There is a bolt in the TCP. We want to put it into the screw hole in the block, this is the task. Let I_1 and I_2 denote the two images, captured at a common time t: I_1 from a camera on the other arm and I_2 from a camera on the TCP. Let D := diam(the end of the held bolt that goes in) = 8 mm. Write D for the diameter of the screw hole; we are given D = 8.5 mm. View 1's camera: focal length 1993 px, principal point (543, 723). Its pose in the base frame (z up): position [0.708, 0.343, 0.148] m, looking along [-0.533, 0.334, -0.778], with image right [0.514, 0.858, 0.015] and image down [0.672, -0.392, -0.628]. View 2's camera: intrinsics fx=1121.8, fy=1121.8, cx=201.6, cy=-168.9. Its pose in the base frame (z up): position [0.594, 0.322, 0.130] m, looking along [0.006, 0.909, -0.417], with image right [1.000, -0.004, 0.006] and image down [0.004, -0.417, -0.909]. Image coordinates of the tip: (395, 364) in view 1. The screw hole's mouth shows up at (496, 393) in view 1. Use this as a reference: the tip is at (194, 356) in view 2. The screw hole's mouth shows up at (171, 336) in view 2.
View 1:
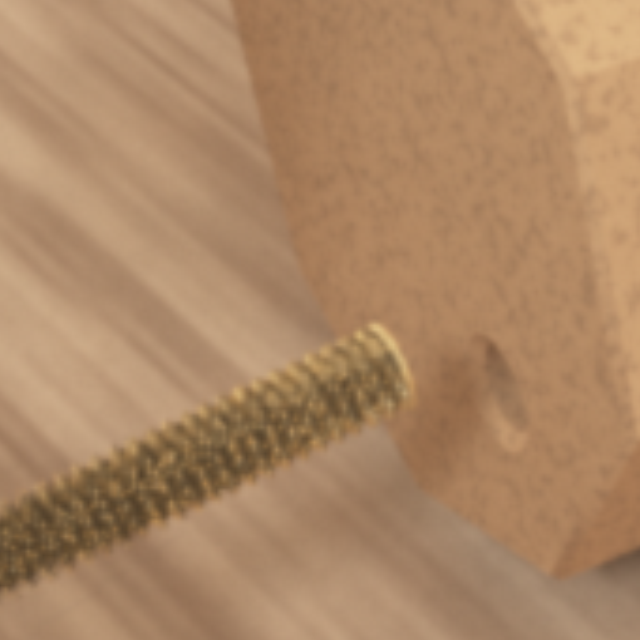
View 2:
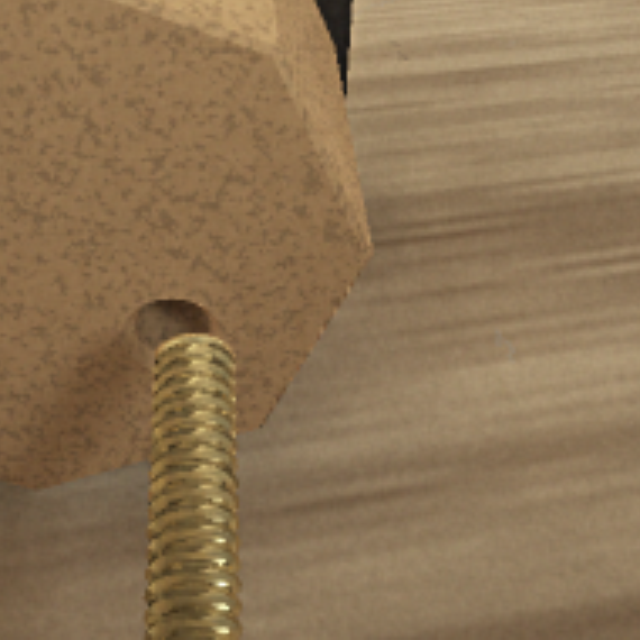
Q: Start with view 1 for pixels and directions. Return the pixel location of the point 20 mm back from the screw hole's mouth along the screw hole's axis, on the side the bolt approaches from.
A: (294, 471)
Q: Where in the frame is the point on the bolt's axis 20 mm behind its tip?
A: (178, 468)
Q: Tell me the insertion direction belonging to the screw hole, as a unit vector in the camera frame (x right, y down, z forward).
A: [0.86, -0.39, 0.33]
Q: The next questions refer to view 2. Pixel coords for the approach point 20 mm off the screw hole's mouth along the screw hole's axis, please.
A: (167, 513)
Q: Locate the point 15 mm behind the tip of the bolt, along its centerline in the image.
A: (193, 518)
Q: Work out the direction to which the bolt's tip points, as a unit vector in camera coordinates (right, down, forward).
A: [0.00, -0.52, 0.85]
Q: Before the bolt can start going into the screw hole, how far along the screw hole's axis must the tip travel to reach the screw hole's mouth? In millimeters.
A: 11 mm
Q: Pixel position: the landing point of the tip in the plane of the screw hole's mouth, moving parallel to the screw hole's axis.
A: (194, 268)
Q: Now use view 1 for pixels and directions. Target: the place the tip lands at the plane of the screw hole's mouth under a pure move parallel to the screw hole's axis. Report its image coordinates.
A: (510, 321)
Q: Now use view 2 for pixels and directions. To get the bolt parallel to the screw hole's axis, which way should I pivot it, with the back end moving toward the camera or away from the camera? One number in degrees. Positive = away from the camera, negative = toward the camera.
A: -7
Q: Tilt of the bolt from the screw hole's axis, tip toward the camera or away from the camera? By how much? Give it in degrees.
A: 7° toward
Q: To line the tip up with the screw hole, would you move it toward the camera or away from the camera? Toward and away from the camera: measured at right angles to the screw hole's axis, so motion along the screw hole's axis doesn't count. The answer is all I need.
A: away
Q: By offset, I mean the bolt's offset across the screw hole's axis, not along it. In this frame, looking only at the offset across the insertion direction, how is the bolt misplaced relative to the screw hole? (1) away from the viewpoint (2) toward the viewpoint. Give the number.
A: 2
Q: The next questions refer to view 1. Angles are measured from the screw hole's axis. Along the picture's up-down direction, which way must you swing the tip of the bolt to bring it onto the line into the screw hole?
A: Downward
